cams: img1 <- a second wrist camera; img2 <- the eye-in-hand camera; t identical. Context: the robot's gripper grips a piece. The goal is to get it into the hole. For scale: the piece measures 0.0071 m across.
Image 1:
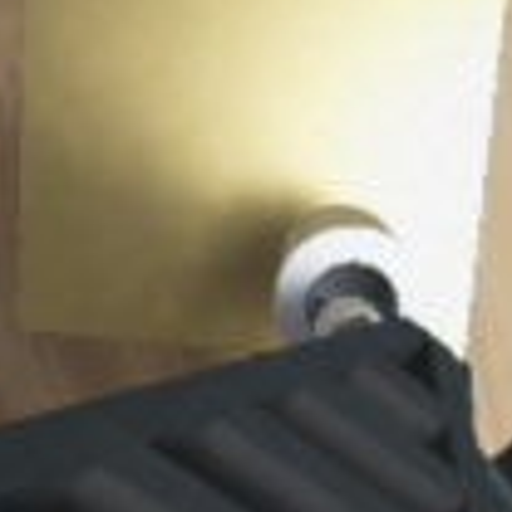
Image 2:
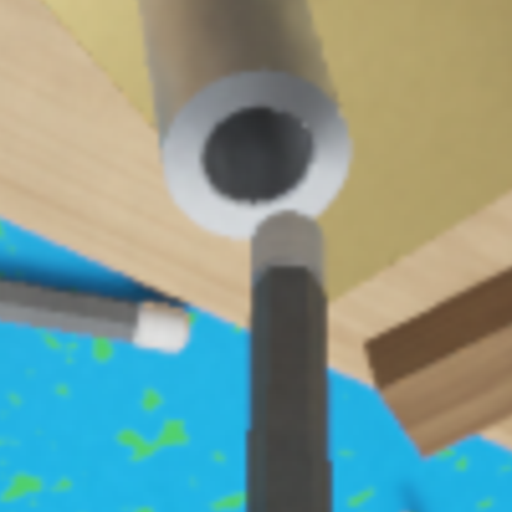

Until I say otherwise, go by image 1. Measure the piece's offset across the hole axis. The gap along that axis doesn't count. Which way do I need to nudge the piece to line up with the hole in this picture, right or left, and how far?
Right, 1.4 mm
